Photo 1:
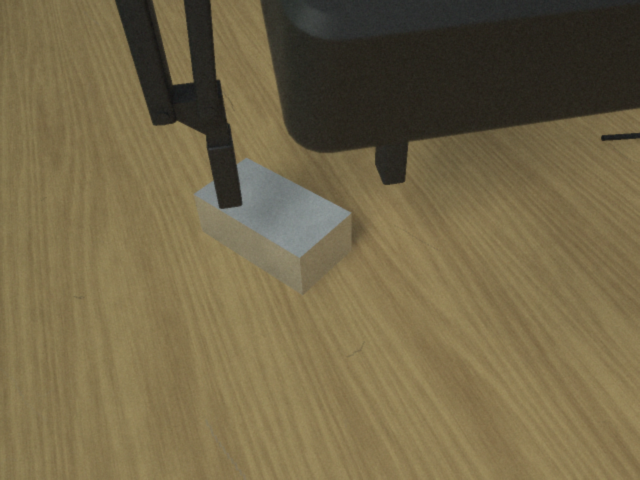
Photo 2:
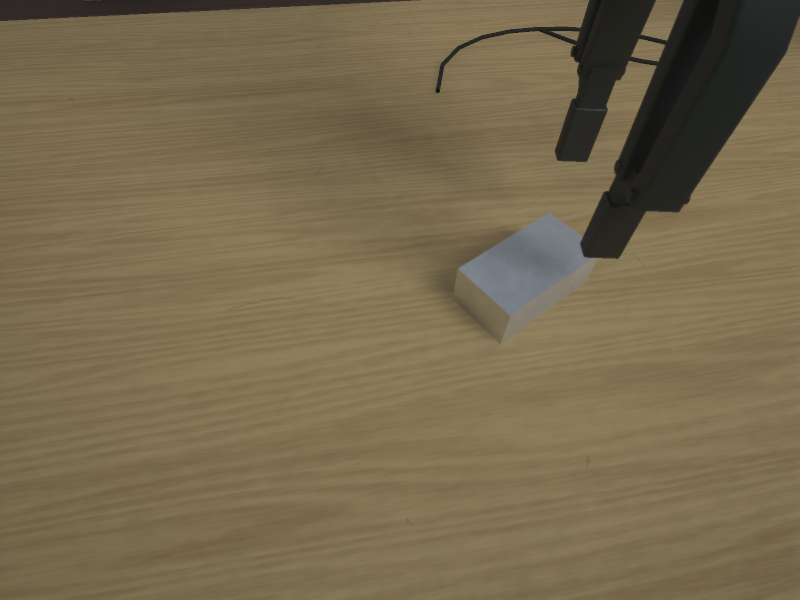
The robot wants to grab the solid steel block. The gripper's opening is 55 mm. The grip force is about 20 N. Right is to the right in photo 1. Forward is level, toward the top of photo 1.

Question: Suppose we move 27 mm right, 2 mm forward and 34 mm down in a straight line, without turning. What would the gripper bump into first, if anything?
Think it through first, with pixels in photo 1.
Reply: Path of the gripper's tip: (310, 184) to (375, 239)
Height above the table: 48 mm to 14 mm
After 33 mm, a finger hits the solid steel block at (291, 224).
Answer: The solid steel block
